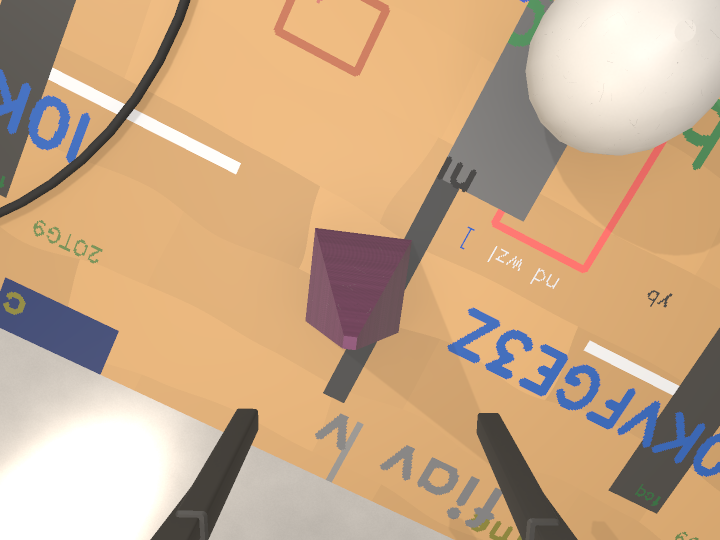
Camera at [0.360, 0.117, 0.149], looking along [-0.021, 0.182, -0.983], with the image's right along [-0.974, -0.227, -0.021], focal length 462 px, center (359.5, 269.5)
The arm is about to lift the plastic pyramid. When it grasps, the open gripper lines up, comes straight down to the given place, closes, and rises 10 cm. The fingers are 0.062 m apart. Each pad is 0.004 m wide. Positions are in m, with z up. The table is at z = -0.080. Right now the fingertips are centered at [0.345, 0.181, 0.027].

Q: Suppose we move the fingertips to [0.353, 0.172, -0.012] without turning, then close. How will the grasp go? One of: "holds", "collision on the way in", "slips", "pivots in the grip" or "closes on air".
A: holds

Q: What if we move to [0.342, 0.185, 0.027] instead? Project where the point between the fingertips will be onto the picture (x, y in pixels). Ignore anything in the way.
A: [375, 435]

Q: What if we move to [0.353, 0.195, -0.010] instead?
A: [339, 399]

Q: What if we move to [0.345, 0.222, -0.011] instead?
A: [343, 465]

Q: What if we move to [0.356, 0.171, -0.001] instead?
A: [341, 346]

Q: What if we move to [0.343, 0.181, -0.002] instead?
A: [374, 380]

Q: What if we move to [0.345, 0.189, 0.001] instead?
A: [362, 401]

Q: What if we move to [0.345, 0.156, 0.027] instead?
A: [388, 339]

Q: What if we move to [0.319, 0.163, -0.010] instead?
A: [450, 338]
